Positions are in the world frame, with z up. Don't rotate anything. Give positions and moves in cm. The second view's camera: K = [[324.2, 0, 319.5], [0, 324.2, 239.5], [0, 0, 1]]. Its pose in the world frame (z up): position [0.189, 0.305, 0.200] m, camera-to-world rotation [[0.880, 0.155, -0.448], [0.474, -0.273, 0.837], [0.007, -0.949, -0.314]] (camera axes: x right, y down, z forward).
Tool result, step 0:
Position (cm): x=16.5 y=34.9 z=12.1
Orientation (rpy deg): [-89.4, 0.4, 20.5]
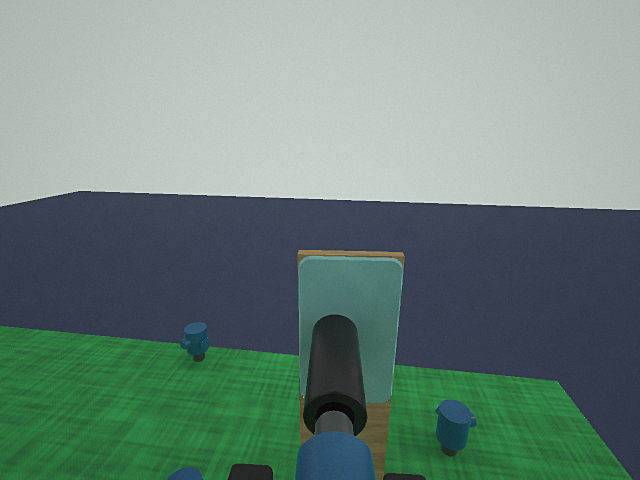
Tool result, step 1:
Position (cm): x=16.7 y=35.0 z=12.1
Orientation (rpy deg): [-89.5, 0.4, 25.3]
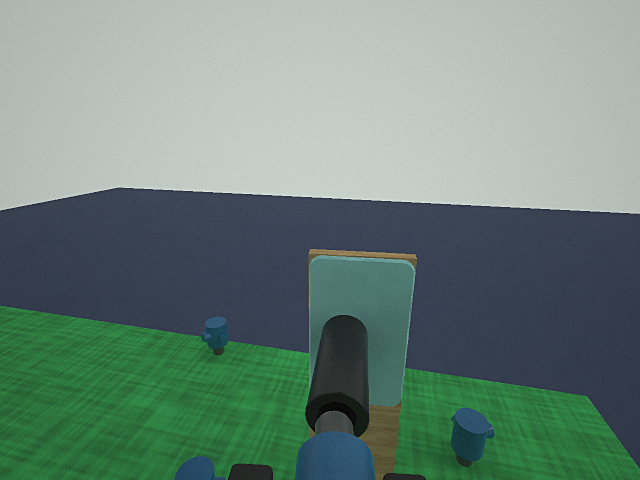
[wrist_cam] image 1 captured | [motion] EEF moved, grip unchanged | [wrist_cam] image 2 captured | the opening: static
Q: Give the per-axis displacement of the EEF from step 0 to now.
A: x=0.2 y=0.1 z=0.0
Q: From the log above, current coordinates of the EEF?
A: x=16.7 y=35.0 z=12.1
